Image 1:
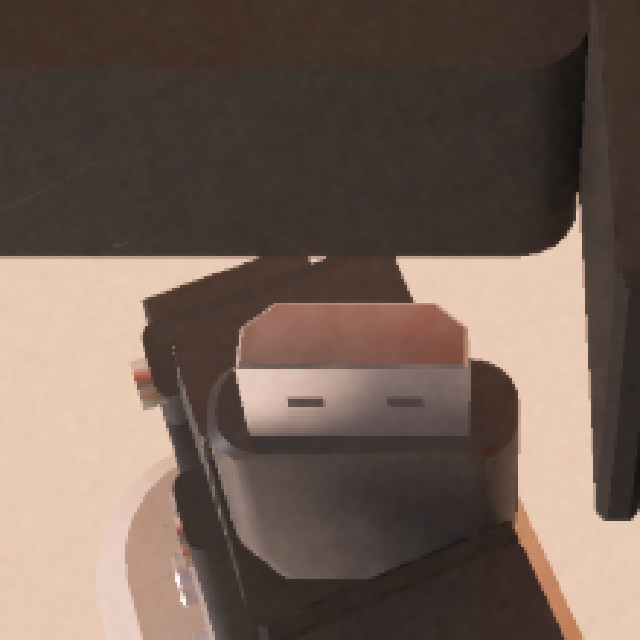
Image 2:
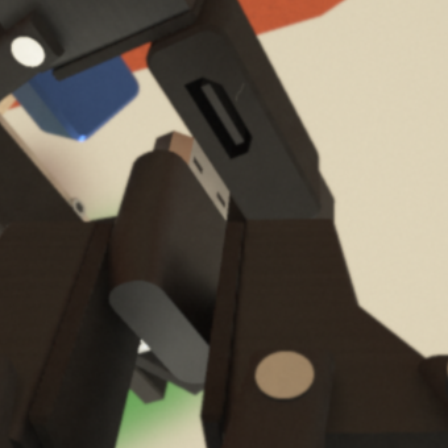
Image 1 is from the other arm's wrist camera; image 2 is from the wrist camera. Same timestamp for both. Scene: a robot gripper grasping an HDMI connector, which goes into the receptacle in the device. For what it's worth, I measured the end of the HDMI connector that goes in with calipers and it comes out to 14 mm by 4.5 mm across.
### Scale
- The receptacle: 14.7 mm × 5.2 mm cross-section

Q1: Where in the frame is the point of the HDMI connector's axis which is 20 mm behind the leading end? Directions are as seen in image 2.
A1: (180, 269)
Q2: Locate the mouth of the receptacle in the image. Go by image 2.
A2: (222, 117)
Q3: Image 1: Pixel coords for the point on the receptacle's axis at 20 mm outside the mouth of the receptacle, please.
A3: (340, 350)
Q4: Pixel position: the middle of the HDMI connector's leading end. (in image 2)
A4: (198, 170)
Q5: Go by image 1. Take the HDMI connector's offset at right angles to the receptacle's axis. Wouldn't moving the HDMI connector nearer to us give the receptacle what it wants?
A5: No
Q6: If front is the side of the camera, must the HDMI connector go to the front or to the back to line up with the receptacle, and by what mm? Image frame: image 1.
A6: To the back, 2.0 mm.
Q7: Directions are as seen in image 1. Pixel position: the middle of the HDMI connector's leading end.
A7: (353, 333)
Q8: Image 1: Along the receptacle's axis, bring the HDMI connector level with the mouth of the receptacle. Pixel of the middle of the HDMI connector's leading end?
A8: (336, 191)
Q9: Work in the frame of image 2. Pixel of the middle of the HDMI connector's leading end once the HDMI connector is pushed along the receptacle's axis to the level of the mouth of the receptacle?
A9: (208, 115)
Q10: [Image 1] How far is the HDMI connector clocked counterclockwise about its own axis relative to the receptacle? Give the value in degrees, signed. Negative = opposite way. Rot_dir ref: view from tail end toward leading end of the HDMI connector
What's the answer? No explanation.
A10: 0
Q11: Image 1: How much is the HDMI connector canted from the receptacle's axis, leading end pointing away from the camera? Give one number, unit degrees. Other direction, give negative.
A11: -1
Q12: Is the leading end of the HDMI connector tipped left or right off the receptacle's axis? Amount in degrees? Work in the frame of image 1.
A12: 0°
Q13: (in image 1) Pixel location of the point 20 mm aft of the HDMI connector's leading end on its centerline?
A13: (372, 479)
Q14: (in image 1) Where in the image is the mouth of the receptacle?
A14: (315, 164)
